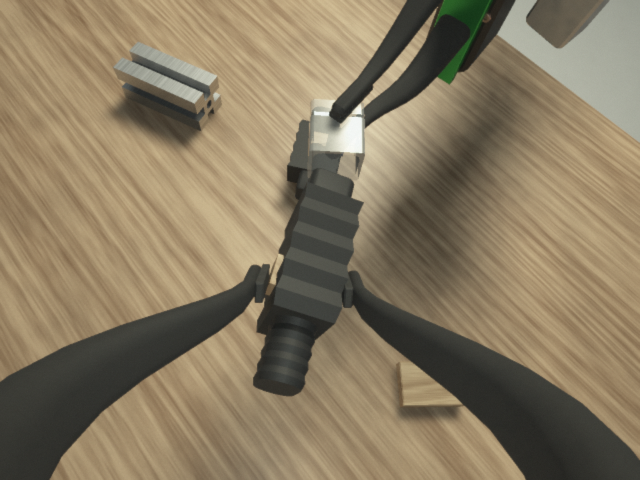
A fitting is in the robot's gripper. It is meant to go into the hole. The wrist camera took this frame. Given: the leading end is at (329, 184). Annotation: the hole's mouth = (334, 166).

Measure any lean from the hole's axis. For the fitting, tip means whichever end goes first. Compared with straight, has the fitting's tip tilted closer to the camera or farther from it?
Farther from the camera.
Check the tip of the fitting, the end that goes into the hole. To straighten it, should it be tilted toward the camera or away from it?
Toward the camera
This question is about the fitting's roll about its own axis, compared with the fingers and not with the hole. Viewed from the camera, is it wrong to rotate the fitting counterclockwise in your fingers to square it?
No
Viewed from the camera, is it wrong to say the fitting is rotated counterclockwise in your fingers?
Yes
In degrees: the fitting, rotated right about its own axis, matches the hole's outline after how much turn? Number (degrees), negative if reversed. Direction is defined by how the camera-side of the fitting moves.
-12
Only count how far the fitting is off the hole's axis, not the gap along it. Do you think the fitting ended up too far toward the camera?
Yes
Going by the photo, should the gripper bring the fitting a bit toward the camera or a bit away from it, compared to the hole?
A bit away from the camera, 4 mm.
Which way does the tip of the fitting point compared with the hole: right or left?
Right
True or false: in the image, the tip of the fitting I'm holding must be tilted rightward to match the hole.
False
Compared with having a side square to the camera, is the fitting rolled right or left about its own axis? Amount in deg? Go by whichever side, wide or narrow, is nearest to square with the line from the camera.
right, 9°
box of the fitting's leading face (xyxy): [305, 165, 355, 201]
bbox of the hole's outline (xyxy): [311, 152, 361, 178]
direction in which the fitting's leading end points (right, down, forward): [0.22, -0.85, 0.49]
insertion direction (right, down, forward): [0.02, -0.93, 0.37]
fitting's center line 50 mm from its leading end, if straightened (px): (327, 320)
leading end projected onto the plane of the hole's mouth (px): (329, 160)
